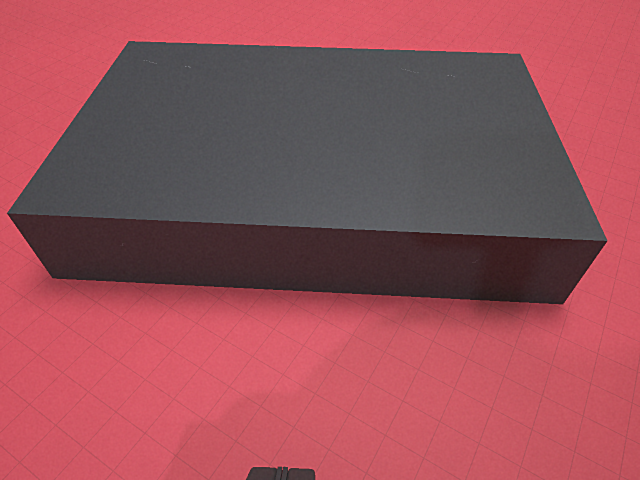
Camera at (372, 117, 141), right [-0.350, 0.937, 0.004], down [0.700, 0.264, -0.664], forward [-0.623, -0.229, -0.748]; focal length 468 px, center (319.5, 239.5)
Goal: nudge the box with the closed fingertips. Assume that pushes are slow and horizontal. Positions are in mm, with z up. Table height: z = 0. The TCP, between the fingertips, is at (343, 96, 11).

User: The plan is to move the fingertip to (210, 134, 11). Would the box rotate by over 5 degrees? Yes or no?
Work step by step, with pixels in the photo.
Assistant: The push goes from (282, 474) to (493, 184).
In the photo, it goes mostly up.
The center of mass is at (313, 153). Projected to the push's height, it's at (313, 164).
The push's line passes right of the center of mass.
Pushing up, right of the center of mass, turns it counterclockwise.
Answer: Yes
